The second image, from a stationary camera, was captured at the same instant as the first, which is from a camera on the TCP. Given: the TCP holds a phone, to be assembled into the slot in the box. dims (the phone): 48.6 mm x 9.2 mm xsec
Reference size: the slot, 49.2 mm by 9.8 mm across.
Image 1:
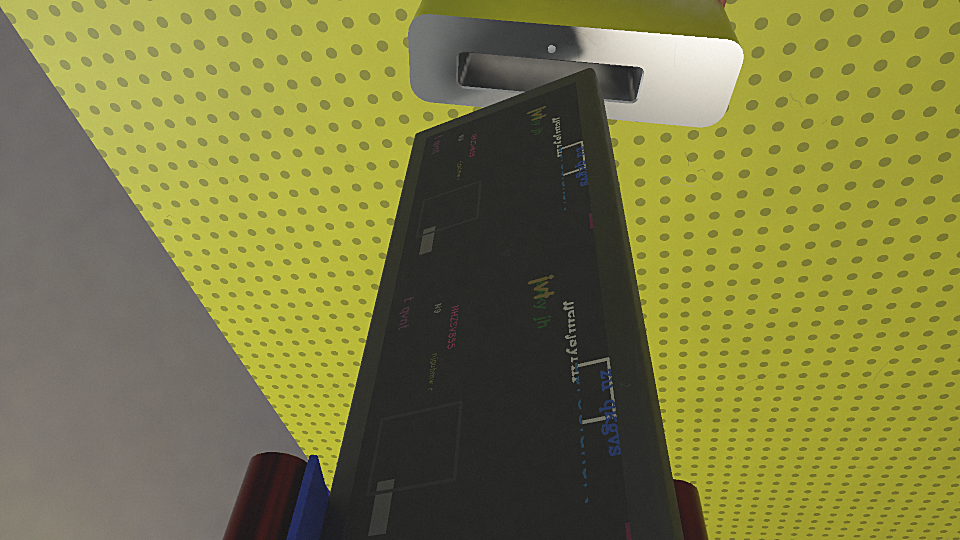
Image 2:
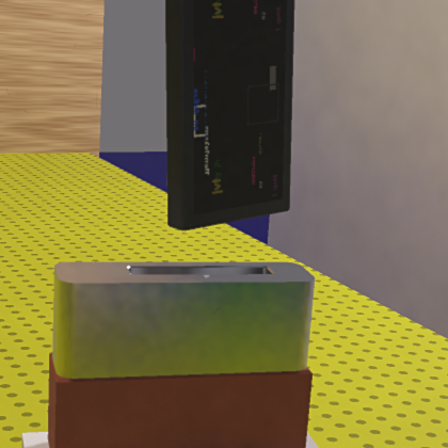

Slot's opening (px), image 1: [548, 77]
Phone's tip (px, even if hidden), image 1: [505, 116]
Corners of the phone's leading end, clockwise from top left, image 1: [416, 134], [591, 68], [601, 96], [430, 158]
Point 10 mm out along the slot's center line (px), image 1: [546, 95]
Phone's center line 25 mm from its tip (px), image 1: [503, 172]
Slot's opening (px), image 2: [201, 270]
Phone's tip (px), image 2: [230, 218]
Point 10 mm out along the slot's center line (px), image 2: [203, 241]
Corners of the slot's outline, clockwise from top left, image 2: [127, 266], [266, 266], [274, 273], [131, 274]
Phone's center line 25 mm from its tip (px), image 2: [231, 146]
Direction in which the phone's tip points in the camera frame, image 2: [-0.03, 0.95, 0.30]
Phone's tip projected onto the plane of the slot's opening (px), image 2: [227, 268]
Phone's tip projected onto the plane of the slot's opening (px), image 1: [511, 83]
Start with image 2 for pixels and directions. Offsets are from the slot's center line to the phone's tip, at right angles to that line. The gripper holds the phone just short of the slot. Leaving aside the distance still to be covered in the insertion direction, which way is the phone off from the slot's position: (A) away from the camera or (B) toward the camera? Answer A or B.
A
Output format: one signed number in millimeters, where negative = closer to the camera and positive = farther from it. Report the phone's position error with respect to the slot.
4.9
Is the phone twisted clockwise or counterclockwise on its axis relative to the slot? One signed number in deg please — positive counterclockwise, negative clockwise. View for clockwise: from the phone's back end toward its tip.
26
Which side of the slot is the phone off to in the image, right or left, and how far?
Right, 8.9 mm
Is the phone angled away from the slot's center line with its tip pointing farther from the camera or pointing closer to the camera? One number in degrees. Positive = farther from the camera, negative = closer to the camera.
1
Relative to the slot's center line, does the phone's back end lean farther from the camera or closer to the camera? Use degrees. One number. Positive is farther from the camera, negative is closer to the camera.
-1
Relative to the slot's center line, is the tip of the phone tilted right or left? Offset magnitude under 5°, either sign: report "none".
none
